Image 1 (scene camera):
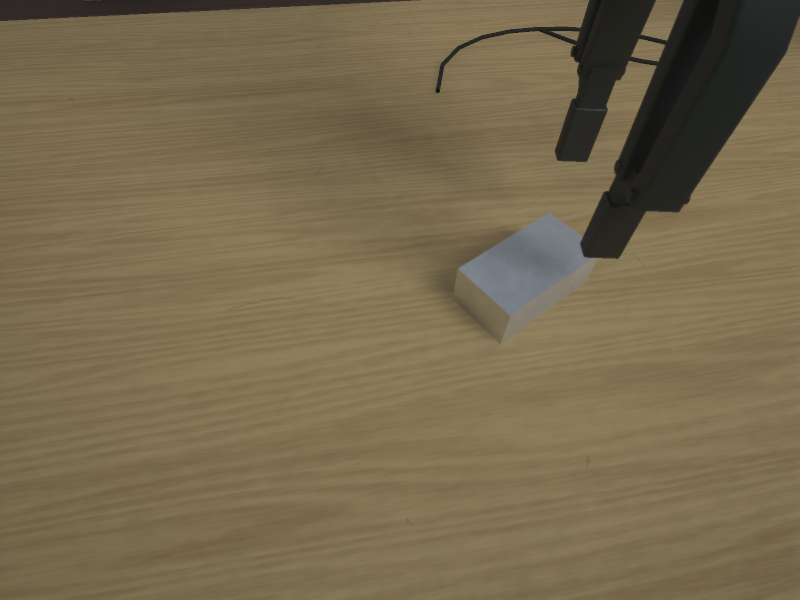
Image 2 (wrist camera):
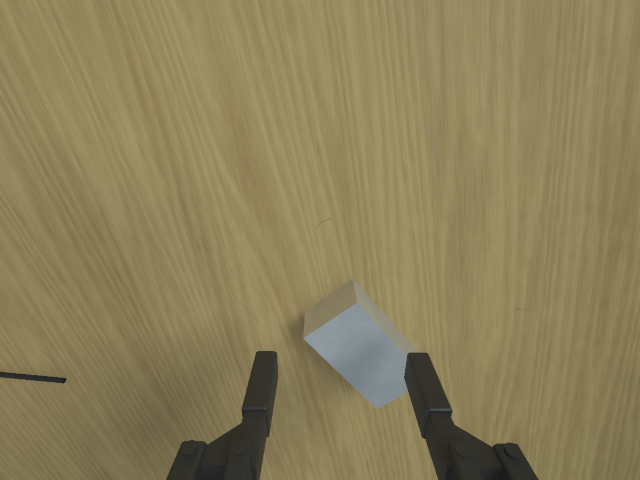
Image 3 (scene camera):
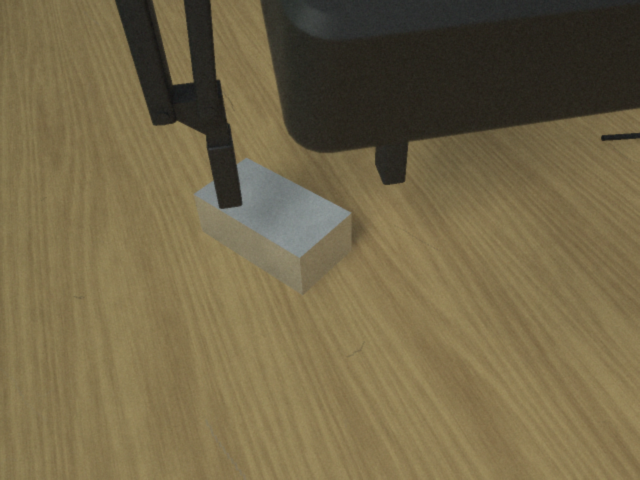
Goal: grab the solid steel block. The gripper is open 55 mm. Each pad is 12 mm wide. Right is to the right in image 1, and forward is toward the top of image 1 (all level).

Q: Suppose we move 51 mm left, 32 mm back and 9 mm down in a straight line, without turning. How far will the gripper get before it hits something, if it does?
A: All the way
